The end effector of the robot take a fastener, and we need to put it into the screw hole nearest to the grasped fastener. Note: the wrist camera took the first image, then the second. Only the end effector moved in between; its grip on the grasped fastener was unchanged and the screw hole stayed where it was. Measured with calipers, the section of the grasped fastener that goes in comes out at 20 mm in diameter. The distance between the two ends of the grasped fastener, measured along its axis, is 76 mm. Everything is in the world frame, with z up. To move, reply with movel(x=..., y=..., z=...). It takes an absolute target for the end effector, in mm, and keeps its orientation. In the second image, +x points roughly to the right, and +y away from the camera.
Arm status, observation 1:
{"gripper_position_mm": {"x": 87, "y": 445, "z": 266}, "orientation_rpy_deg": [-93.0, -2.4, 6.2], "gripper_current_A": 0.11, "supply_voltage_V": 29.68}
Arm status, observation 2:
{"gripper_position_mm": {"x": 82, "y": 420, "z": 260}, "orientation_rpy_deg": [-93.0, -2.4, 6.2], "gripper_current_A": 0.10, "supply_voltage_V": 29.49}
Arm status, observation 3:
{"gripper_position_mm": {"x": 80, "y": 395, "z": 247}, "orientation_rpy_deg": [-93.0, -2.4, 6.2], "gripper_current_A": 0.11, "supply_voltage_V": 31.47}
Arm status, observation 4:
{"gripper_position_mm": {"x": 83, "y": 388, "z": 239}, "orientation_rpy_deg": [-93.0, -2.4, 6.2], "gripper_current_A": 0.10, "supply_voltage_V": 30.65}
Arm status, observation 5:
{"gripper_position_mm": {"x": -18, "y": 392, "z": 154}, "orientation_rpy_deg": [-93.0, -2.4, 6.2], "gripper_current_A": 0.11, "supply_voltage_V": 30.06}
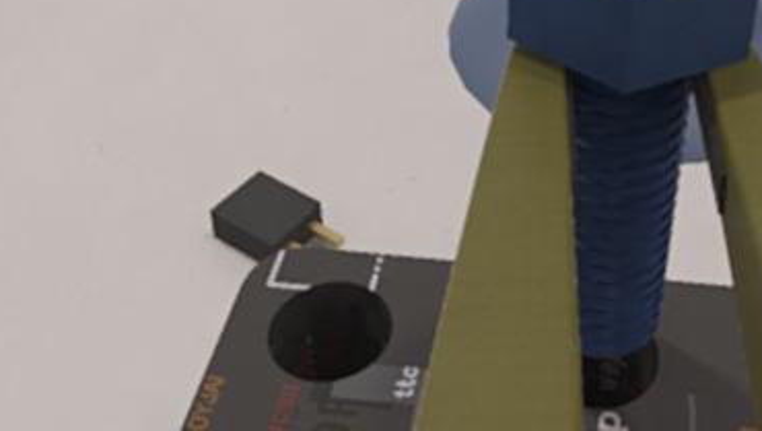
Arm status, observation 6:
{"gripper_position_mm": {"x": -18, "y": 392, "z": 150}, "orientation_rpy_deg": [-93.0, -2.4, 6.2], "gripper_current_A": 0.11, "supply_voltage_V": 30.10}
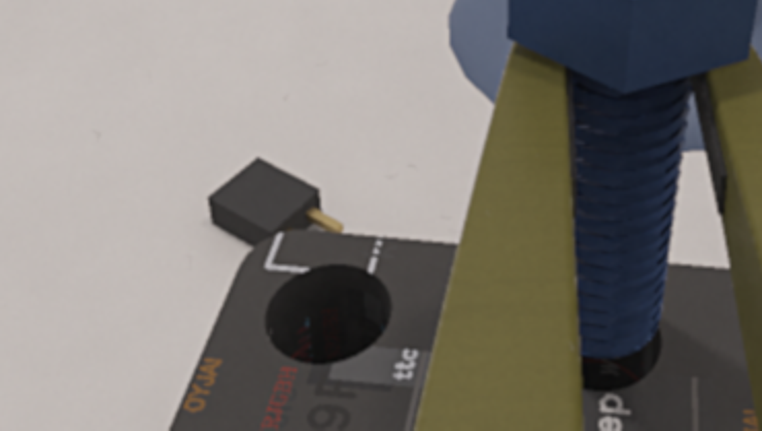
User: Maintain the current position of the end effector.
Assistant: movel(x=-18, y=392, z=150)
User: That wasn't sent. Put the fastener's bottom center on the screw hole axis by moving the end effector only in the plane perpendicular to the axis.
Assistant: movel(x=-18, y=392, z=150)
